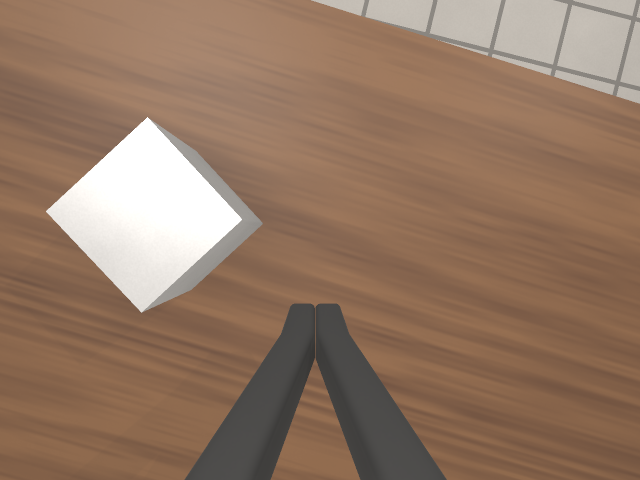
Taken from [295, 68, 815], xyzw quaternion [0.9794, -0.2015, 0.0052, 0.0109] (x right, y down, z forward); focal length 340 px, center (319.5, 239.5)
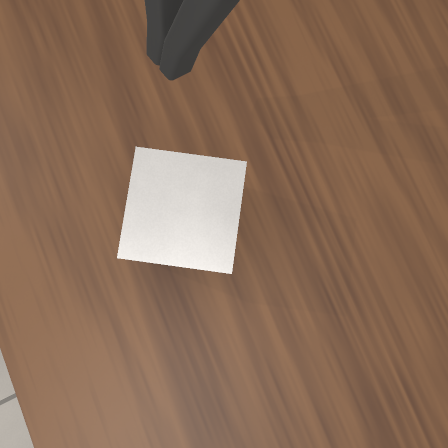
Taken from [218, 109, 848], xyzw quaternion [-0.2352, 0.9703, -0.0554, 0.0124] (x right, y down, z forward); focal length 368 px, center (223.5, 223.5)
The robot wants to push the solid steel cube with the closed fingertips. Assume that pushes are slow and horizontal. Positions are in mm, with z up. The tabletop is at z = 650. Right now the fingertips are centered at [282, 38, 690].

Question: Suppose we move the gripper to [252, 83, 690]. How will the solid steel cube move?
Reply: It slides along with almost no turn.

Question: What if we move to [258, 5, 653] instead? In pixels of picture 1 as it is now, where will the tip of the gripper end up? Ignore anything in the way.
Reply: [297, 383]
